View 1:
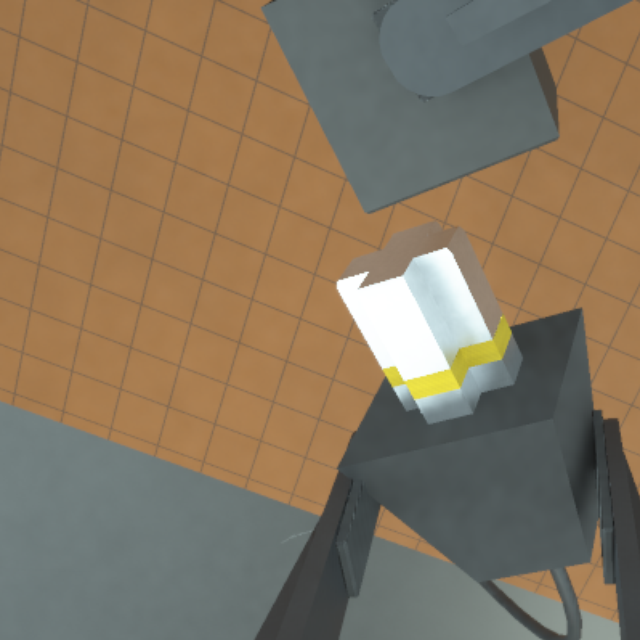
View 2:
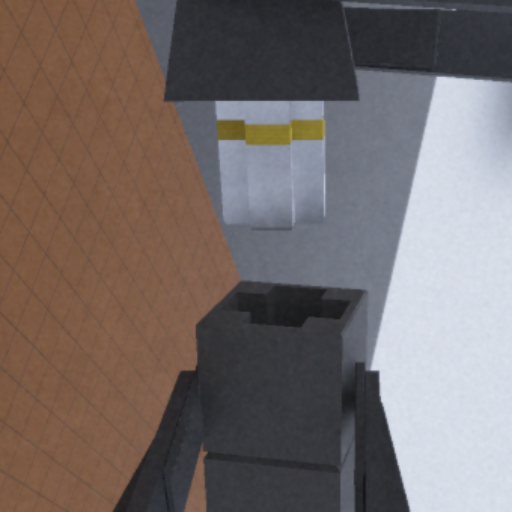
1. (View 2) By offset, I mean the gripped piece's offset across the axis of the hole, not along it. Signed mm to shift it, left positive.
-1.7 mm
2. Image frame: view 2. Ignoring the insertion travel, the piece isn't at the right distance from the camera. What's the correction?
Bring it closer to the camera.
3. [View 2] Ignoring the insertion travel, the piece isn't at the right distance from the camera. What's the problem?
It's too far from the camera.
